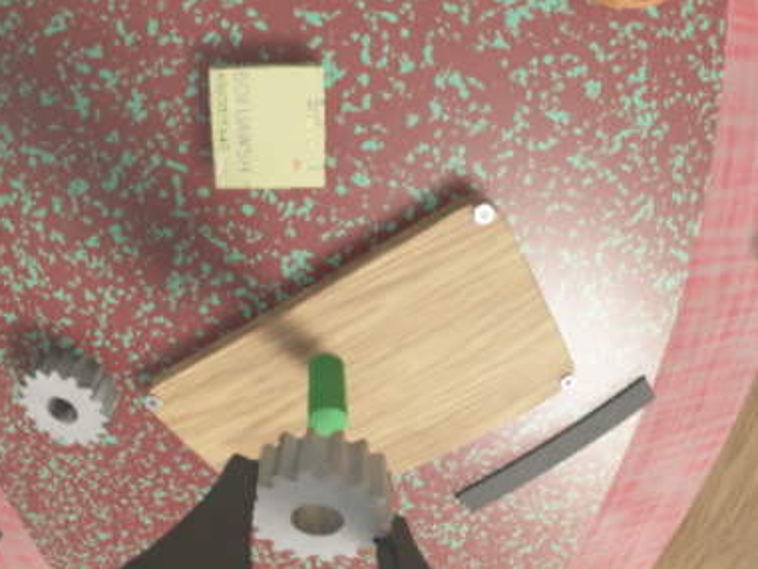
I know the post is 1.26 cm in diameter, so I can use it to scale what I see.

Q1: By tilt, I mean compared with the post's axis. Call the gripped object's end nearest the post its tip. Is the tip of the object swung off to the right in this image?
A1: Yes.

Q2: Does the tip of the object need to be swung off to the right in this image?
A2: No.

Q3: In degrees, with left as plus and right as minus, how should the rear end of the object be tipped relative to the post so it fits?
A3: -5°

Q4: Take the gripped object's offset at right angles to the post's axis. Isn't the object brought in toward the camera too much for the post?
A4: No

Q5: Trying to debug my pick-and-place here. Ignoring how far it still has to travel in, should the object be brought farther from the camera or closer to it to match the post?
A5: Closer

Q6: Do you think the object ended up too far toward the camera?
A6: No

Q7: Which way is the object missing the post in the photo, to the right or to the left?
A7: It's missing it to the left.
